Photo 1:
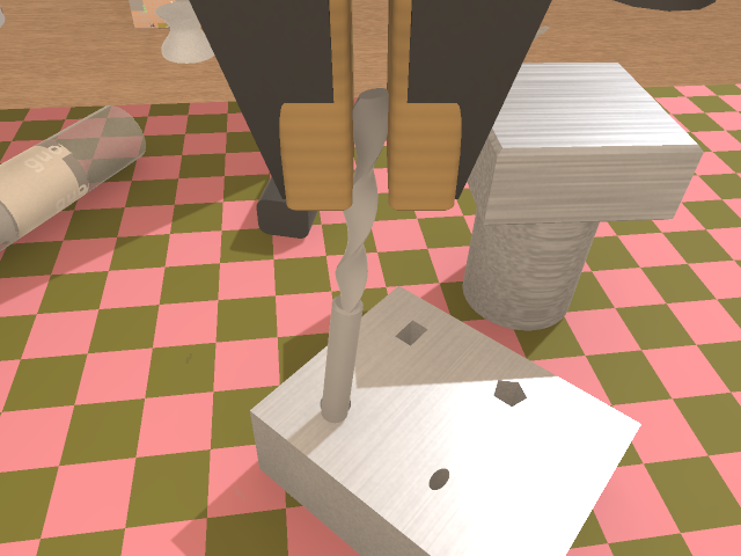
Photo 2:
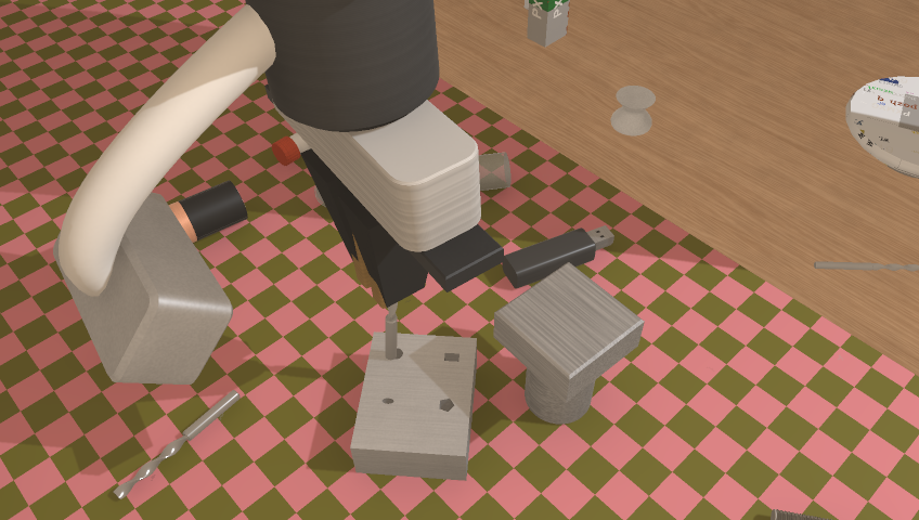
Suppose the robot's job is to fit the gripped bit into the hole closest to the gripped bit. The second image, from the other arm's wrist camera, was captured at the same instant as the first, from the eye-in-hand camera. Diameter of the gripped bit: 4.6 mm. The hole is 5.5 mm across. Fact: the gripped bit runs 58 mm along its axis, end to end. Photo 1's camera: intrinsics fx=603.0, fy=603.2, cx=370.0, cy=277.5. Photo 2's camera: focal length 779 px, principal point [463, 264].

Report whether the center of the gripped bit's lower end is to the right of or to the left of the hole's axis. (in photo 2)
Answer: Left

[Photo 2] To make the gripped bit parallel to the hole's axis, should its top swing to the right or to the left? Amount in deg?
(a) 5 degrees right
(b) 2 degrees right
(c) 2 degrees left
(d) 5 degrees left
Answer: d

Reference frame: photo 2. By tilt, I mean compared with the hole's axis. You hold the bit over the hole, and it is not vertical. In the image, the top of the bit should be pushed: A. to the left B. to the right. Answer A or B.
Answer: A

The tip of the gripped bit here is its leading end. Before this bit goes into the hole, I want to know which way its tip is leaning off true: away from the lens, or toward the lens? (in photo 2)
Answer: Away from the lens

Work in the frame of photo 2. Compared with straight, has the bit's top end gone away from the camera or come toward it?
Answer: Toward

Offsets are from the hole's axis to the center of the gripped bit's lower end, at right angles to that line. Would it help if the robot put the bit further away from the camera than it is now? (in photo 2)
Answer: Yes

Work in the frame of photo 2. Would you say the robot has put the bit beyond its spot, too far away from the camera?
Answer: No
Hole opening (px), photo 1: [335, 403]
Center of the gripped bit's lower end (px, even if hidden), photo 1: [334, 413]
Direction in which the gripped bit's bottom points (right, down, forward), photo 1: [-0.11, 0.77, 0.63]
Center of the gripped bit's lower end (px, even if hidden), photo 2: [390, 355]
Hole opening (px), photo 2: [396, 353]
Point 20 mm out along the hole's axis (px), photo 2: [392, 323]
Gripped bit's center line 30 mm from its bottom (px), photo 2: [391, 311]
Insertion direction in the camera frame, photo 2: [0.01, 0.67, 0.74]
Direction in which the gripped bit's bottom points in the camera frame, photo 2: [-0.07, 0.64, 0.76]
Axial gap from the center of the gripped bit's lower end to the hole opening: 0 mm
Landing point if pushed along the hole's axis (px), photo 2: [391, 356]
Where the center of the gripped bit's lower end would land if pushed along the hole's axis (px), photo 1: [334, 414]
